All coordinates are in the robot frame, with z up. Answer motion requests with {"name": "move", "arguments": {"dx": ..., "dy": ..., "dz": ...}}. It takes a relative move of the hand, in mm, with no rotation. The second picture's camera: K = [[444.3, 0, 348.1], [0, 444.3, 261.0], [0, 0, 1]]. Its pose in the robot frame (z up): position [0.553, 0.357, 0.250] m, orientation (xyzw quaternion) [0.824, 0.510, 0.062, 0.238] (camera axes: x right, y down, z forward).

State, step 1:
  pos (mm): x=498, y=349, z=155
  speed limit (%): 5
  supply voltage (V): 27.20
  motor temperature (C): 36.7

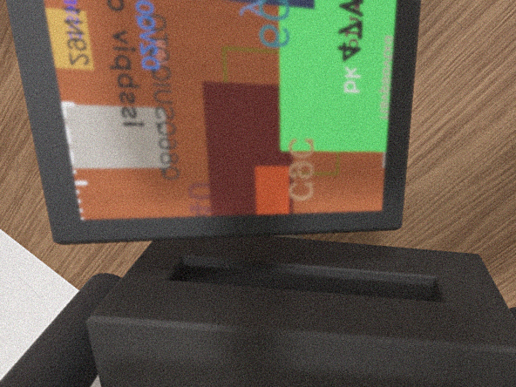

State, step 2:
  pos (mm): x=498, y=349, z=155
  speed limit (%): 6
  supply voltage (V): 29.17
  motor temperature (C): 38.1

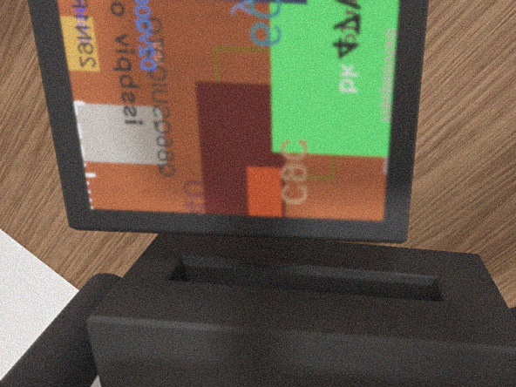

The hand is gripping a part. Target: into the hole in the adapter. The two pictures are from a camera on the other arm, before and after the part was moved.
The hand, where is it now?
x=498, y=349, z=155
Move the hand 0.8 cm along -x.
{"name": "move", "arguments": {"dx": -8, "dy": 0, "dz": 0}}
